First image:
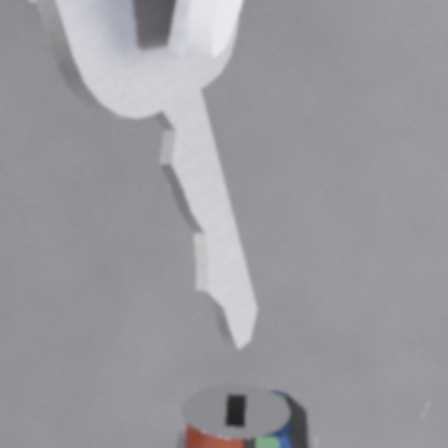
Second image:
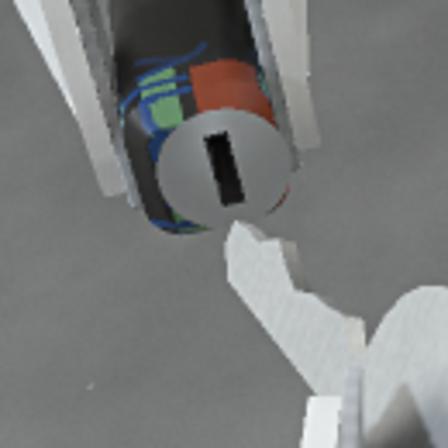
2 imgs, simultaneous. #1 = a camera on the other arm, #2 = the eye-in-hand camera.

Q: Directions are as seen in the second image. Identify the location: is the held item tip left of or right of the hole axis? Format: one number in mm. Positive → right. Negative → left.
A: +0.2

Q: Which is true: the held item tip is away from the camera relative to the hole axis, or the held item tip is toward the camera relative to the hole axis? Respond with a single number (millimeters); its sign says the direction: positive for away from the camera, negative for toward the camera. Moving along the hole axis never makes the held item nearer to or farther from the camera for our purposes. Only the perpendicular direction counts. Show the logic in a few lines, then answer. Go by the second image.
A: The second image: tip at (238, 232), hole at (224, 169)
The first image: tip at (238, 344), hole at (235, 410)
Let g be the gap along the axis, d the offset away from the second image's camera, and s the offset to the right in the second image
s ≈ 0.2 mm
In the second image it looks 6.5 mm out along the axis: 0.48 g + 0.87 d = 6.5
In the first image it looks 8.4 mm out along the axis: 0.87 g + 0.5 d + 0.04 s = 8.4
Solving: g = 7.8 mm, d = 3.1 mm
=> +3.1

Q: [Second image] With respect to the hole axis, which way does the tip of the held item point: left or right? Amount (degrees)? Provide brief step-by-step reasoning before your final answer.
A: Tip at (238, 232)
30 mm back along its center line: (357, 378)
If it were straight, that would be at (272, 403)
The difference has a component of 88.7 px right
At about 11.22 px/mm, that's 88.7 / 11.22 = 7.9 mm
Its back end leans asin(7.9 / 30) = 15° that way, so its tip points left
=> left, 15 degrees

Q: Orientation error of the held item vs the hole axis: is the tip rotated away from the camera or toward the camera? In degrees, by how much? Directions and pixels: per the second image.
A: 0 degrees

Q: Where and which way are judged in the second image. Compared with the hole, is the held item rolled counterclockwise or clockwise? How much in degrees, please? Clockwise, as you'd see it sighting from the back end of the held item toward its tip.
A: clockwise, 36 degrees

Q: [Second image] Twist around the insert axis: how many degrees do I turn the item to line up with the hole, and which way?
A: 36°, counterclockwise
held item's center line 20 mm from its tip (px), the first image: (198, 196)
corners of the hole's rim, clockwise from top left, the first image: (227, 394), (246, 394), (245, 427), (224, 427)
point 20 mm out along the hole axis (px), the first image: (240, 265)
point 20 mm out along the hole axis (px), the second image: (244, 270)
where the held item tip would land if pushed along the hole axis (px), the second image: (231, 194)
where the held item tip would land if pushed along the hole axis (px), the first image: (236, 399)

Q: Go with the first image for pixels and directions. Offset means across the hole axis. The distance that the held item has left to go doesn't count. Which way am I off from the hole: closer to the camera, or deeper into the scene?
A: Deeper into the scene.

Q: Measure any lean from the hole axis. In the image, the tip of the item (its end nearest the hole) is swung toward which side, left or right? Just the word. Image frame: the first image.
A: right
